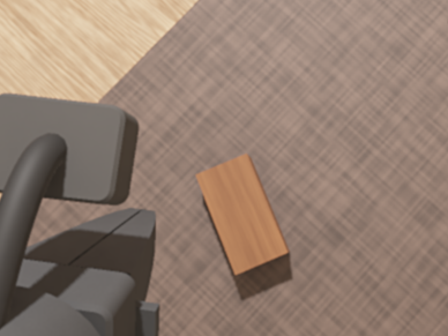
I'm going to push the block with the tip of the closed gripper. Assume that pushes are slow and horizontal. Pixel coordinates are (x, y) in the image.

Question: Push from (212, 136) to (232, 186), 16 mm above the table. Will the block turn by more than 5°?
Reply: No.
